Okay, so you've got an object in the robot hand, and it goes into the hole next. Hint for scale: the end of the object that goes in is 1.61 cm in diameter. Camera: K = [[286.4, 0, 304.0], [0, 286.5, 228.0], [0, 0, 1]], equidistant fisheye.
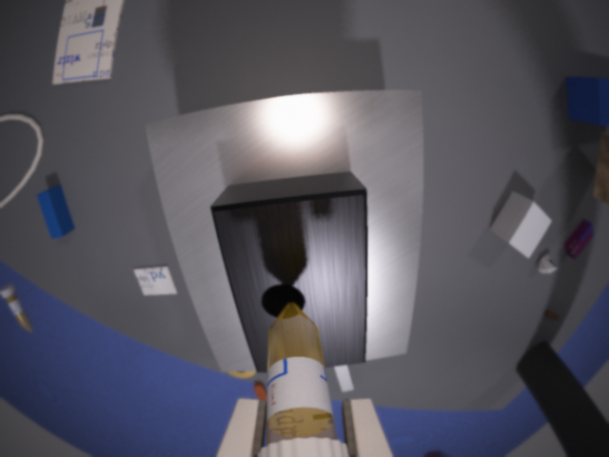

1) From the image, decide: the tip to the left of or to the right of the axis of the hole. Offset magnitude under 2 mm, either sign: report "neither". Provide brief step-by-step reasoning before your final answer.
Tip at (291, 307), hole at (283, 302)
Gap along the axis ≈ 8.0 mm
Pushed straight in, it lands at (291, 294)
Its miss has a component of 8.2 px to the right
Scale that way ≈ 2.56 px/mm
Offset = 8.2 / 2.56 = 3.2 mm
So: Right
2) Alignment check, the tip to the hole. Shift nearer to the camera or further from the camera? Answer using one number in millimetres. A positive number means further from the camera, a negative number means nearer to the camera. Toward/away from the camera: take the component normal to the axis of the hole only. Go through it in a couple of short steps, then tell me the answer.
Tip at (291, 307), hole at (283, 302)
Gap along the axis ≈ 8.0 mm
Pushed straight in, it lands at (291, 294)
Its miss has a component of 8.0 px nearer to the camera
Scale that way ≈ 2.03 px/mm
Offset = 8.0 / 2.03 = 3.9 mm
So: 3.9
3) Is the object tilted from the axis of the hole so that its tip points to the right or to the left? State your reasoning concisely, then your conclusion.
Tip at (291, 307)
50 mm back along its center line: (301, 433)
If it were straight, that would be at (291, 433)
The difference has a component of 9.8 px to the right
At about 4.27 px/mm, that's 9.8 / 4.27 = 2.3 mm
Its back end leans asin(2.3 / 50) = 3° that way, so its tip points to the left
So: Left
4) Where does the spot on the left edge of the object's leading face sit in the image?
(285, 307)
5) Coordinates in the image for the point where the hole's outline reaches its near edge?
(283, 283)
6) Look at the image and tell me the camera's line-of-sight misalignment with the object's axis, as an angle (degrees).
39°
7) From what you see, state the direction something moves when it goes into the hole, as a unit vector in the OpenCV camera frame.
[-0.03, -0.39, 0.92]
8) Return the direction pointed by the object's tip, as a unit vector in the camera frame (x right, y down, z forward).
[-0.08, -0.39, 0.92]
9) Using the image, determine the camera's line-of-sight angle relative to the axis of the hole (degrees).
38°
